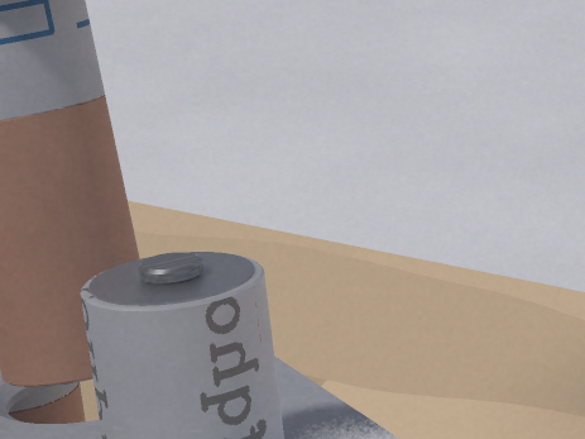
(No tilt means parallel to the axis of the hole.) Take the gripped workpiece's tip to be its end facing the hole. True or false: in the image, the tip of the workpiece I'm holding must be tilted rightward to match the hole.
False
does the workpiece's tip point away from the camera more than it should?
no
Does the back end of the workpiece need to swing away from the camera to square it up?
No
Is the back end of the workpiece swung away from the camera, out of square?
Yes
